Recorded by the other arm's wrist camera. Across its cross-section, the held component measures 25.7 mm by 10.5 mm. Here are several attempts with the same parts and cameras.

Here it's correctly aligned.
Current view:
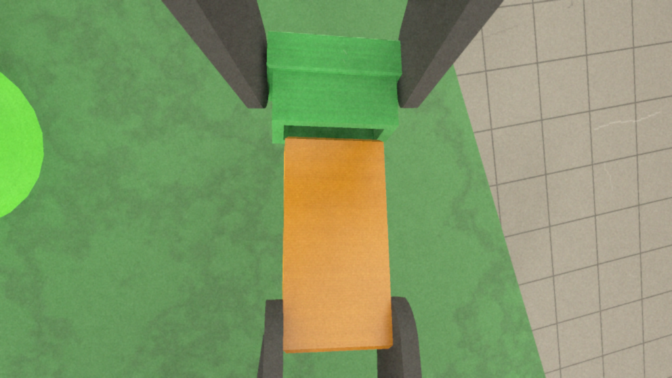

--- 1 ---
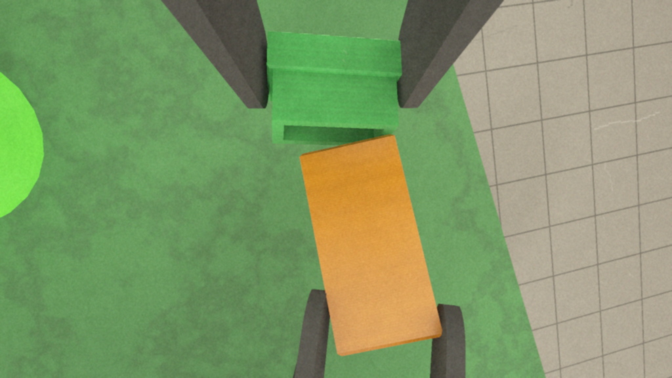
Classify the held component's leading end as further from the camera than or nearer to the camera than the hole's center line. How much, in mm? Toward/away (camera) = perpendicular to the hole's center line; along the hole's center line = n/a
further, 2.4 mm
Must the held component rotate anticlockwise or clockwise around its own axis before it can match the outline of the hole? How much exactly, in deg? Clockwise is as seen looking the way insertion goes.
clockwise, 14 degrees
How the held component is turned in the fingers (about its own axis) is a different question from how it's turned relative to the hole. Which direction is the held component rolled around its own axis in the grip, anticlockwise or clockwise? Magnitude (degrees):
clockwise, 1 degree
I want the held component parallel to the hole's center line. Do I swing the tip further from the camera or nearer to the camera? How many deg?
further, 2 degrees

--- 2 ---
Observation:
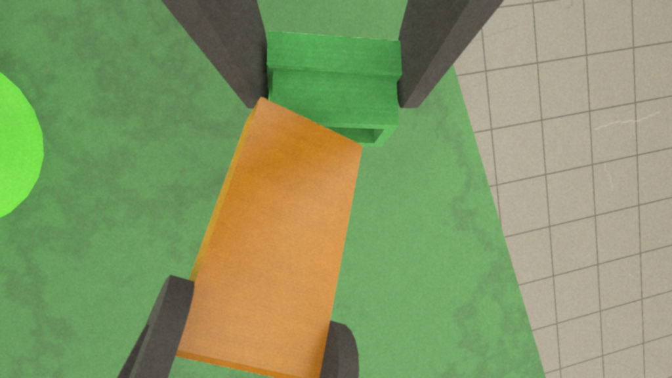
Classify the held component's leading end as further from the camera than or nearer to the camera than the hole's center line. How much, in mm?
nearer, 14.3 mm
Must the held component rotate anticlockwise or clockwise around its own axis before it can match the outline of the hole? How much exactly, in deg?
anticlockwise, 19 degrees
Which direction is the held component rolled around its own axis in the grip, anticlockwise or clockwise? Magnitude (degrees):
0 degrees
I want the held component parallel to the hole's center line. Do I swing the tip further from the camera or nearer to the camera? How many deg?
nearer, 14 degrees

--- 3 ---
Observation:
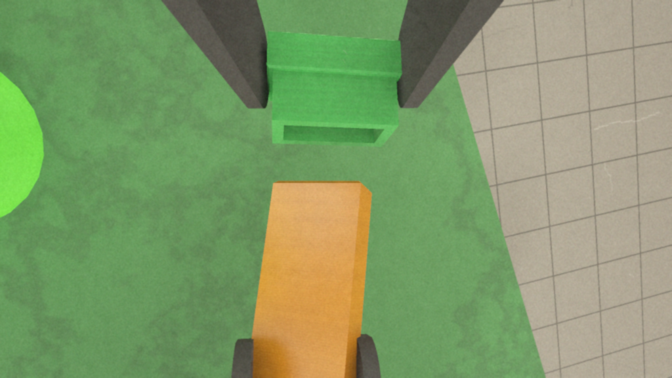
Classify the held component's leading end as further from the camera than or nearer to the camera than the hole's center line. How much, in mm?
further, 6.0 mm
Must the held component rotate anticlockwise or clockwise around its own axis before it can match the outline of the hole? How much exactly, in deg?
clockwise, 29 degrees
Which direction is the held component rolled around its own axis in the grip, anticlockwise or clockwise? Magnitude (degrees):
anticlockwise, 29 degrees
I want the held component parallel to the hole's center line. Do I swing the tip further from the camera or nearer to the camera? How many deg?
nearer, 1 degree

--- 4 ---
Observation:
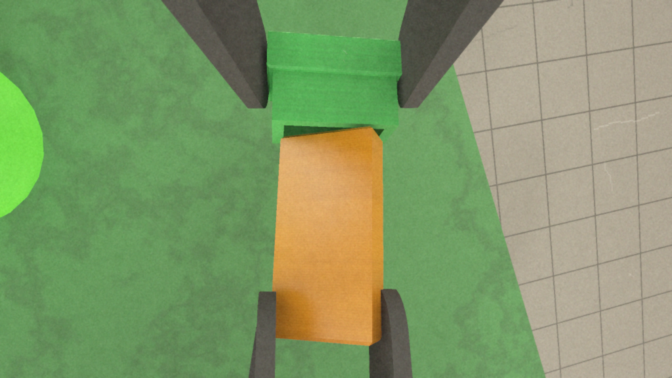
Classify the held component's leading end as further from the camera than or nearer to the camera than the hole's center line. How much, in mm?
further, 0.1 mm
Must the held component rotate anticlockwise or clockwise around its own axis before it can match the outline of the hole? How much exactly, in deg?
clockwise, 29 degrees
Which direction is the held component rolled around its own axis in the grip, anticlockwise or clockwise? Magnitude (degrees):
anticlockwise, 29 degrees
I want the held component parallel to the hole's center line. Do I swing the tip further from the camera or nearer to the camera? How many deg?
0 degrees

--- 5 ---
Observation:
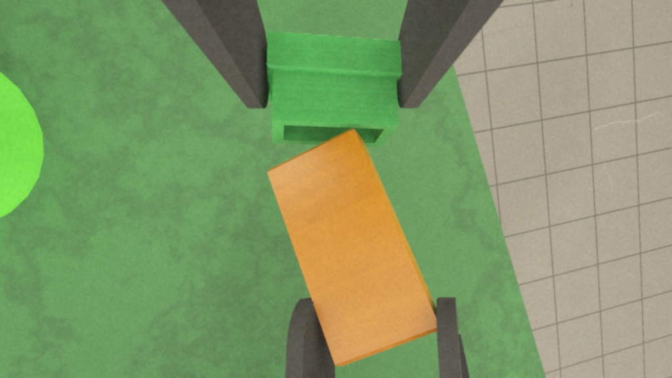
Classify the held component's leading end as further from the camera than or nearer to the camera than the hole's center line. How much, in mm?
further, 0.7 mm
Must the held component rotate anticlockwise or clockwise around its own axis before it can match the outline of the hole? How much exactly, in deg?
clockwise, 26 degrees
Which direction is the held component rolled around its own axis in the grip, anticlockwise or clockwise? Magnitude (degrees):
0 degrees
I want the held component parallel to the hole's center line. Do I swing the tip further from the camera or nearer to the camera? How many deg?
nearer, 5 degrees
